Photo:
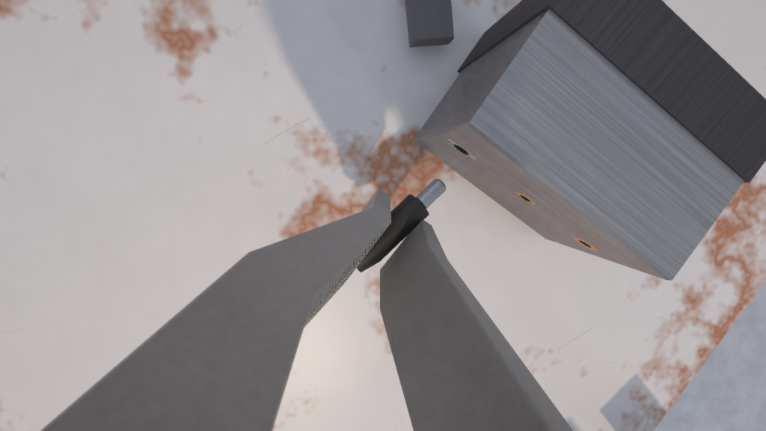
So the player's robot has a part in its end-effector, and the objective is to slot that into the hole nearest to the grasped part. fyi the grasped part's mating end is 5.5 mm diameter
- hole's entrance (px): [461, 149]
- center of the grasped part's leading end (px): [441, 183]
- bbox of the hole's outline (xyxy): [453, 144, 468, 154]
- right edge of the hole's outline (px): [468, 154]
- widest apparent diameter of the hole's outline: 18 px
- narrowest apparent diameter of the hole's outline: 4 px
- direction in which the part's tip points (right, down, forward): [0.72, -0.68, 0.13]
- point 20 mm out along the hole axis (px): [426, 198]
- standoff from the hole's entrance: 12 mm
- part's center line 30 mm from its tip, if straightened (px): [391, 254]
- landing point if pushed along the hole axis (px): [462, 153]
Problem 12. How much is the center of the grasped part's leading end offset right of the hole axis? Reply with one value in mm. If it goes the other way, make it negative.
1
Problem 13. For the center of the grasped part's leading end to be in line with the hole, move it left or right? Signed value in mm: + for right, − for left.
-1
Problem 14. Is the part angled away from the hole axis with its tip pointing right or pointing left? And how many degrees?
right, 11°
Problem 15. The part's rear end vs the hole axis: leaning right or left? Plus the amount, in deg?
left, 11°
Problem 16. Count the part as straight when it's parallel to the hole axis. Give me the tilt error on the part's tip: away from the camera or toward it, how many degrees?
Away from the camera, 10°
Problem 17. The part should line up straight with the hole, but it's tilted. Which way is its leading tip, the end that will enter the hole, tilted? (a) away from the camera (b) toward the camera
a
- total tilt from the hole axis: 15°
